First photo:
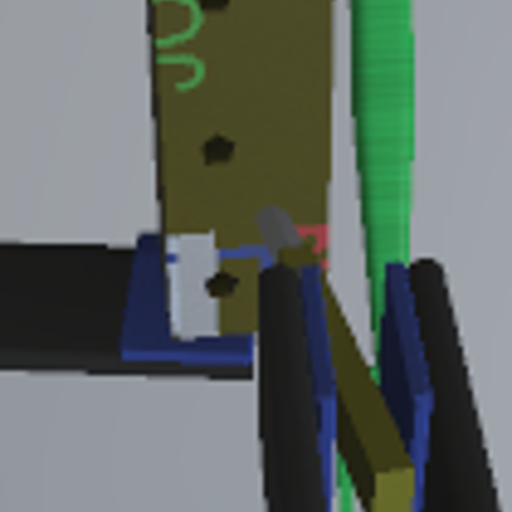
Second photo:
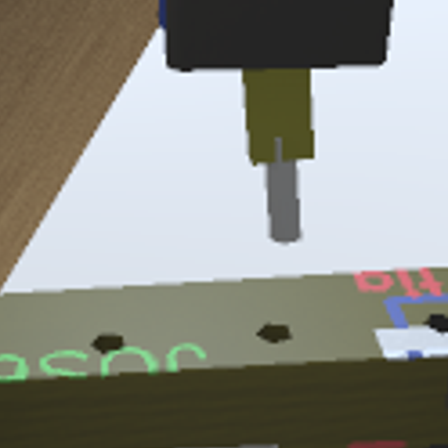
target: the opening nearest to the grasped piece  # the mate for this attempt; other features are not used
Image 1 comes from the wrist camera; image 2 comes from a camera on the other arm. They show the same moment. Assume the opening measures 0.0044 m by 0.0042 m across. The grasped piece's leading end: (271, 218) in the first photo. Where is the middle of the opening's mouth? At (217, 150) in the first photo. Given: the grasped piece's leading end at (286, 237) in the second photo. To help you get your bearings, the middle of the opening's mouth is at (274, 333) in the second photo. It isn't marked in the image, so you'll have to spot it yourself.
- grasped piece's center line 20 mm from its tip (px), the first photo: (320, 332)
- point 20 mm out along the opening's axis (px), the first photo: (239, 263)
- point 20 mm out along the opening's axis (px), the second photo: (276, 185)
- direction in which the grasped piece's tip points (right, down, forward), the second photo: [0.13, 0.92, 0.37]
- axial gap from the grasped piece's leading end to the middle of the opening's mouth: 0.0105 m
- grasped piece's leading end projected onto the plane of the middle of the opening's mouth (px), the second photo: (284, 311)
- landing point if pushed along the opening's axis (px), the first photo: (257, 161)

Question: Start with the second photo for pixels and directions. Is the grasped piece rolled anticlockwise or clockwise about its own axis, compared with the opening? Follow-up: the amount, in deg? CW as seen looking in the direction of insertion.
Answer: Unclear from this view: somewhere between 19° clockwise and 17° anticlockwise. A closer look or another angle would help.

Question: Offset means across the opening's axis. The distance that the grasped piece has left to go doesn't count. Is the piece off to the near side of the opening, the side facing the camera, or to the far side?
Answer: far

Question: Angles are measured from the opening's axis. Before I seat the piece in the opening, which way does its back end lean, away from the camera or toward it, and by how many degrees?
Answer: Away from the camera, by 5 degrees.

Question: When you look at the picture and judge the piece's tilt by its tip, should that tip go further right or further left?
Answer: The tip should go further left.

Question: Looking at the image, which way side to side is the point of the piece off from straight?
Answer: Right

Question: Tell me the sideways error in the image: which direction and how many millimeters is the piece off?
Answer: Right, 1.2 mm

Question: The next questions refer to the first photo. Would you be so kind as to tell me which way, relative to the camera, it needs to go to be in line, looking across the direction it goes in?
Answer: Toward the camera

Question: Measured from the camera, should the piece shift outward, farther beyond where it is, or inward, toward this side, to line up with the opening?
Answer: Inward
